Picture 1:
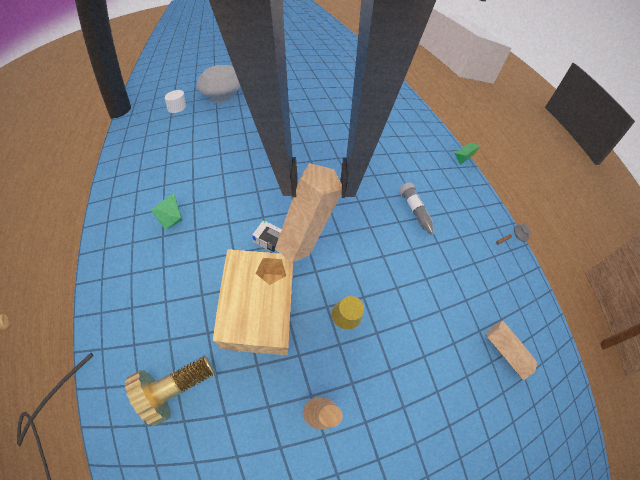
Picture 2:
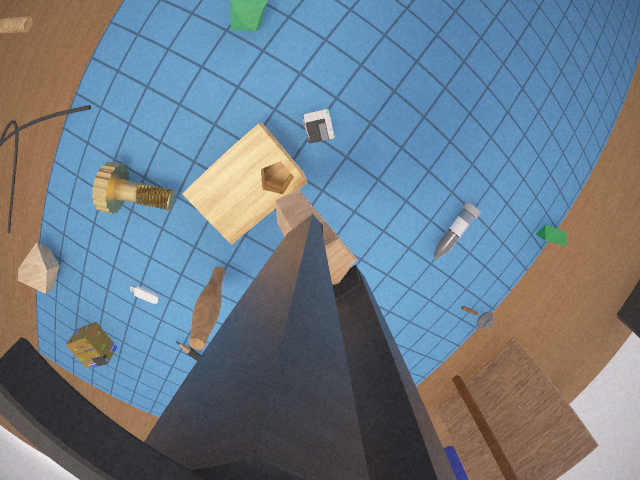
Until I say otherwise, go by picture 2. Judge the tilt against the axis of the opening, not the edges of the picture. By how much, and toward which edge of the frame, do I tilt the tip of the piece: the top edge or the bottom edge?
5° toward the bottom edge
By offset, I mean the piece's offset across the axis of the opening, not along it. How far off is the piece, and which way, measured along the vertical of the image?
12.8 mm toward the bottom
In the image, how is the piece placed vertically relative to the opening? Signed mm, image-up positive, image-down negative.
-12.8 mm
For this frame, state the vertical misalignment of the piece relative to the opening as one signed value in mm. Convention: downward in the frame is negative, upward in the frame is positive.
-12.8 mm
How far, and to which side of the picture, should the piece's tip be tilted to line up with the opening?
12° to the right
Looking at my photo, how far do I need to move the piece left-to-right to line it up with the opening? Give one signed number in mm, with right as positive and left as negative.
-11.3 mm
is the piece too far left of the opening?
no
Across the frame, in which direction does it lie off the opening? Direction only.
right
